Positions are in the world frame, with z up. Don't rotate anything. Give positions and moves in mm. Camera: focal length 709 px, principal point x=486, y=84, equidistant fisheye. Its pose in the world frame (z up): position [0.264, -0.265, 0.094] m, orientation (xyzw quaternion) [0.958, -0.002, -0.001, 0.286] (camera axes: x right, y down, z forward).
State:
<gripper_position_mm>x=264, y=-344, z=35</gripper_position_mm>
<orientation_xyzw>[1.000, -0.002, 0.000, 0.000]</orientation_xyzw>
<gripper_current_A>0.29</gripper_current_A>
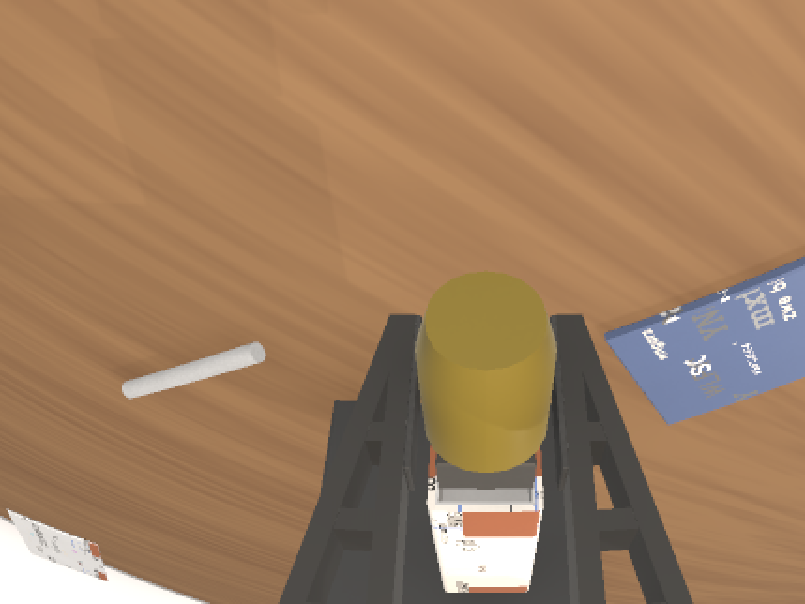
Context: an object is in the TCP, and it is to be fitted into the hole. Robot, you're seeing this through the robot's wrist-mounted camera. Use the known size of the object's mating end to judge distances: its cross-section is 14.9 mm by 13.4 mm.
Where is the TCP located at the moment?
x=264, y=-344, z=35
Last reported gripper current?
0.29 A
